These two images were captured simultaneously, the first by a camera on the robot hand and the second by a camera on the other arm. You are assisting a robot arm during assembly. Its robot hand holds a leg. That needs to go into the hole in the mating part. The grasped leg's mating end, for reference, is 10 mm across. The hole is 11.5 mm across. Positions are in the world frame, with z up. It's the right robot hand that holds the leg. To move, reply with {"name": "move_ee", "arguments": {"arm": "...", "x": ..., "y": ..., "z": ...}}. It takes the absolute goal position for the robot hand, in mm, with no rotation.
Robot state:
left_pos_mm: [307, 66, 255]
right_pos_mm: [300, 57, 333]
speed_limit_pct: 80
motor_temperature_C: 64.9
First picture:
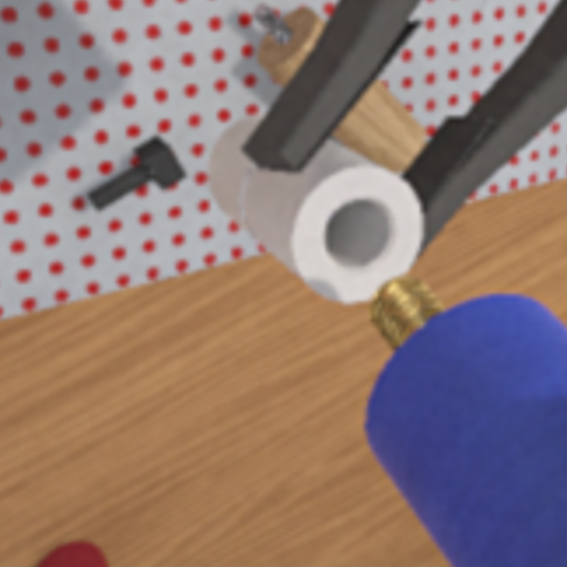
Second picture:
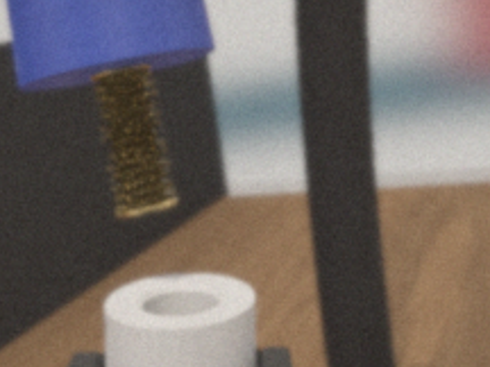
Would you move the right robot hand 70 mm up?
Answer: {"name": "move_ee", "arguments": {"arm": "right", "x": 300, "y": 57, "z": 403}}
